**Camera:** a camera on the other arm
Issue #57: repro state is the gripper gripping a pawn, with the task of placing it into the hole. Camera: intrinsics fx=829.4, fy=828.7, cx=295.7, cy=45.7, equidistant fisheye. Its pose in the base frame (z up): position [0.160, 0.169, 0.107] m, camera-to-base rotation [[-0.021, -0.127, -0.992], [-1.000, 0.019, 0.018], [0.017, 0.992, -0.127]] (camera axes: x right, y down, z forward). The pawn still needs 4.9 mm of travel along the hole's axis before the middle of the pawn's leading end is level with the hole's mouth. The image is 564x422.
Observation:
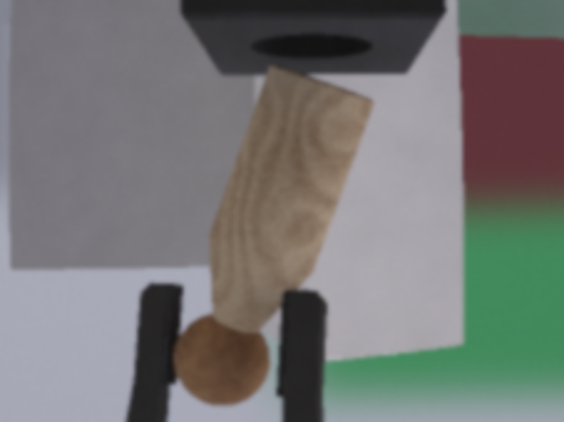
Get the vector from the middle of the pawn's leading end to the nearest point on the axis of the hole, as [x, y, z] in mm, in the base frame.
[5.9, 1.8, -0.5]
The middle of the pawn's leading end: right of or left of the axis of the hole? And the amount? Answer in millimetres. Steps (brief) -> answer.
Leading end at (322, 82), hole at (311, 47)
Gap along the axis ≈ 4.9 mm
Pushed straight in, it lands at (322, 54)
Its miss has a component of 10.6 px right
Scale that way ≈ 5.96 px/mm
Offset = 10.6 / 5.96 = 1.8 mm
Final answer: Right, 1.8 mm
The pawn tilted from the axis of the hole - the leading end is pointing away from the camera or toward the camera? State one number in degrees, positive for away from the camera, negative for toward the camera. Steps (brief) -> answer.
If it were straight, the pawn would be seen about 81° from end-on
It's seen about 89° from end-on
Its tail end leans 89 - 81 = 8° away from the camera, so its leading end points toward the camera
Final answer: -8
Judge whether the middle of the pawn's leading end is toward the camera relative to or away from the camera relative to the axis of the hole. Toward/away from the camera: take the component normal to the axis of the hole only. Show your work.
Leading end at (322, 82), hole at (311, 47)
Gap along the axis ≈ 4.9 mm
Pushed straight in, it lands at (322, 54)
Its miss has a component of 6.9 px away from the camera
Scale that way ≈ 1.17 px/mm
Offset = 6.9 / 1.17 = 5.9 mm
Final answer: Away
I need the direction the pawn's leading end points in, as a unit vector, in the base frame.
[0.06, -0.35, -0.93]
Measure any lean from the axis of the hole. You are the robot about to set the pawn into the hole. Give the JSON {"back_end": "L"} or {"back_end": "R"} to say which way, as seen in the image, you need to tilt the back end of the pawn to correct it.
{"back_end": "R"}
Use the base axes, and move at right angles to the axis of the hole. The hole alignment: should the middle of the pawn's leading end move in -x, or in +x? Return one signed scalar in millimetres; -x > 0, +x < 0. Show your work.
Move right ≈ -1.8 mm, along [0.01, -1.00, 0.01]
Move away from the camera ≈ -5.9 mm, along [-1.00, 0.00, 0.08]
x: -1.8 × 0.01 + -5.9 × -1.0 = 5.9 mm
Final answer: -5.9
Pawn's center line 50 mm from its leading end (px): (225, 349)
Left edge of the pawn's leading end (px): (273, 64)
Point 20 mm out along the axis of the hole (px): (312, 169)
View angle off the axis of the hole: 78°
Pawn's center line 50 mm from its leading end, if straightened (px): (323, 376)
